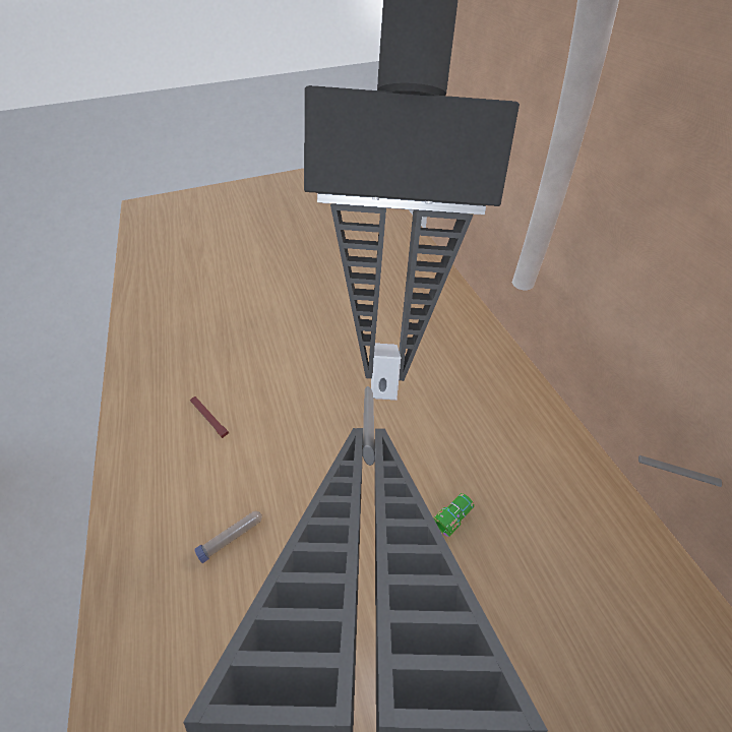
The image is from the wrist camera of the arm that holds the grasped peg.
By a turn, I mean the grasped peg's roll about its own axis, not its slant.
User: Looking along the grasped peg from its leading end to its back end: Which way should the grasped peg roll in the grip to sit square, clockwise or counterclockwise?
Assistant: counterclockwise
